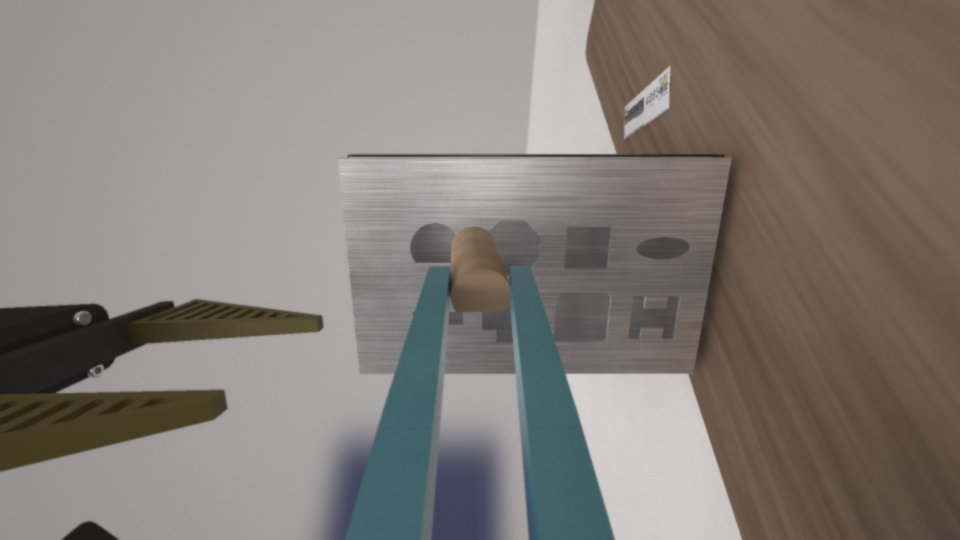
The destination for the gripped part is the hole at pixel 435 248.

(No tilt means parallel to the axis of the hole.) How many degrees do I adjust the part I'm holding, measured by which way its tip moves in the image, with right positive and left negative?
4°

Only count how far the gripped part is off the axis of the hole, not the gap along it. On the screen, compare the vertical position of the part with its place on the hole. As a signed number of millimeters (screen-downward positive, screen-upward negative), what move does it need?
+1.4 mm

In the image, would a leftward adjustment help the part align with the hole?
Yes

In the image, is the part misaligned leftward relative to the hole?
No

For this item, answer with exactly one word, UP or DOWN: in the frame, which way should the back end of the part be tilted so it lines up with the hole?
UP

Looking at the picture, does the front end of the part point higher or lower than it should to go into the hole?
higher
